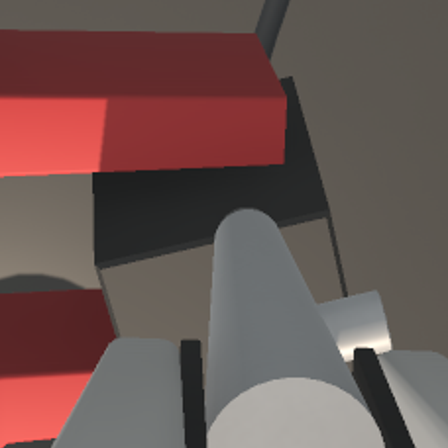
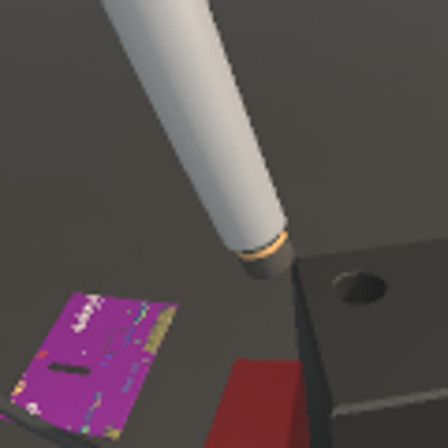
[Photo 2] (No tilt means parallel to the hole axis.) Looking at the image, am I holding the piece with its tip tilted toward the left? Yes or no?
No
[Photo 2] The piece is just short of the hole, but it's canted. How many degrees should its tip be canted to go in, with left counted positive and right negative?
+16°
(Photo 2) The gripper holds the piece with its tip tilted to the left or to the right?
The tip is tilted to the right.
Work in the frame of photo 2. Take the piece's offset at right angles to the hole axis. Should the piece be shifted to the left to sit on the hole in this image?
No
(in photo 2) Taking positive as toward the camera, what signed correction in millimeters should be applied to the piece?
-2.7 mm
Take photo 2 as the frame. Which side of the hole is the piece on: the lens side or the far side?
the lens side
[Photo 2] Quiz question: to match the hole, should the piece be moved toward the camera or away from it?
Away from it
